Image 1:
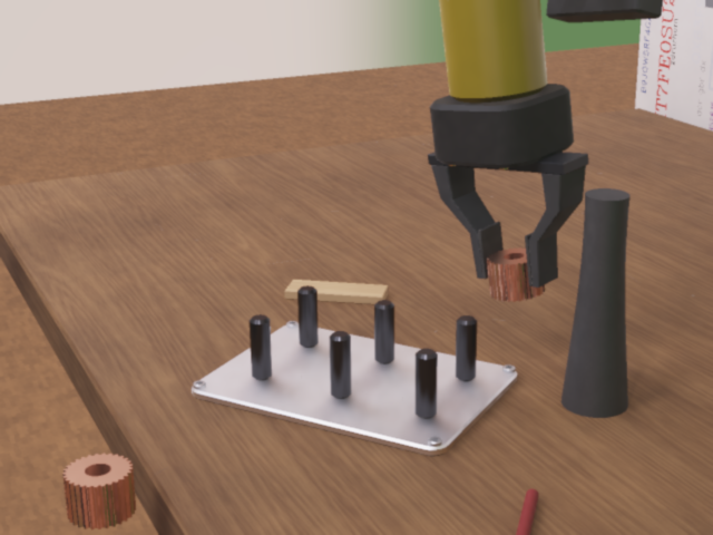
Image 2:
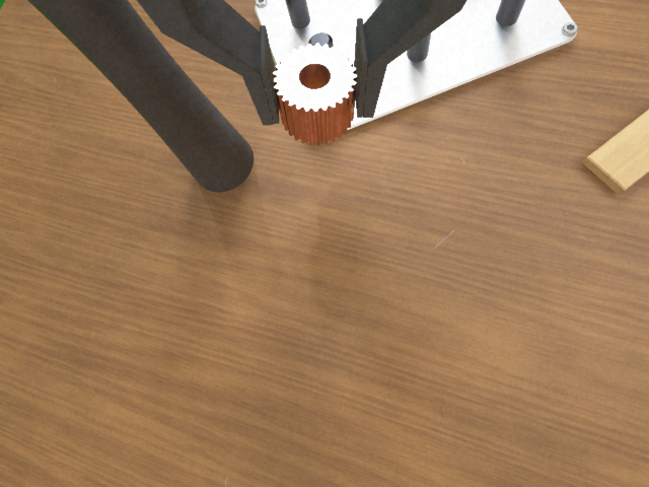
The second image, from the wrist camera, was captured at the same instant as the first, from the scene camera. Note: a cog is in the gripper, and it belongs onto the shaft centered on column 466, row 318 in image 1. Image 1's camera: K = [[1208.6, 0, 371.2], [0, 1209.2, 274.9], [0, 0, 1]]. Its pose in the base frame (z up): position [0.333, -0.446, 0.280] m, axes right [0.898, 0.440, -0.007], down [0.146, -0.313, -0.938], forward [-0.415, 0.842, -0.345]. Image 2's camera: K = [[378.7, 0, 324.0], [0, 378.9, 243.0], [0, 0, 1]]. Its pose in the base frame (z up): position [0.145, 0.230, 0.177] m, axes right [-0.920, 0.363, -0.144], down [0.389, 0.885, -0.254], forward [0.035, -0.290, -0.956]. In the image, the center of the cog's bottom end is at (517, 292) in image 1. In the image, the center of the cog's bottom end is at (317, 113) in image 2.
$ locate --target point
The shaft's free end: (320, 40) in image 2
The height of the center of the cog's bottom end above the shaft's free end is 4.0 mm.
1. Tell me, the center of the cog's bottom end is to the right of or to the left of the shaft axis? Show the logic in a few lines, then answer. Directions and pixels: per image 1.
Lower end at (517, 292), shaft at (466, 318)
Gap along the axis ≈ 4.0 mm
Pushed straight on, it lands at (517, 299)
Its miss has a component of 50.1 px right
Scale that way ≈ 1.88 px/mm
Offset = 50.1 / 1.88 = 26.6 mm
So: right

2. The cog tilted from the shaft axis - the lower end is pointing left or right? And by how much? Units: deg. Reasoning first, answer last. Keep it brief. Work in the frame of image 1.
Lower end at (517, 292)
20 mm back along its center line: (514, 257)
If it were straight, that would be at (518, 257)
The difference has a component of 4.7 px left
At about 1.87 px/mm, that's 4.7 / 1.87 = 2.5 mm
Its tail end leans asin(2.5 / 20) = 7° that way, so its lower end points right
So: right, 7°

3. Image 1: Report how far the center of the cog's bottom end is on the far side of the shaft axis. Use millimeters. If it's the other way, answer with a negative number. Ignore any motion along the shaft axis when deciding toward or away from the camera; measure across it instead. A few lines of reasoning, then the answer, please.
Image 1: lower end at (517, 292), shaft at (466, 318)
Image 2: lower end at (317, 113), shaft at (320, 40)
Let g be the gap along the axis, d the offset away from image 1's camera, and s the offset to the right in image 1
s ≈ 26.6 mm
In image 1 it looks 14.6 mm out along the axis: 0.93 g + 0.38 d - 0.01 s = 14.6
In image 2 it looks -25.4 mm out along the axis: 0.69 g - 0.61 d - 0.38 s = -25.4
Solving: g = 3.9 mm, d = 29.5 mm
So: +29.5

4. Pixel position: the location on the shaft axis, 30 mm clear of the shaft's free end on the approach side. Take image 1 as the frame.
(467, 264)

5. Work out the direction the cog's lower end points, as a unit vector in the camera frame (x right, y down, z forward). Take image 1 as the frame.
[0.13, 0.94, 0.30]

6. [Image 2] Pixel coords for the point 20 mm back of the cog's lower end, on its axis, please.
(314, 77)

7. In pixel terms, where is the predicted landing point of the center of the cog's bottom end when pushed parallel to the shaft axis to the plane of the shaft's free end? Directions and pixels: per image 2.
(319, 119)
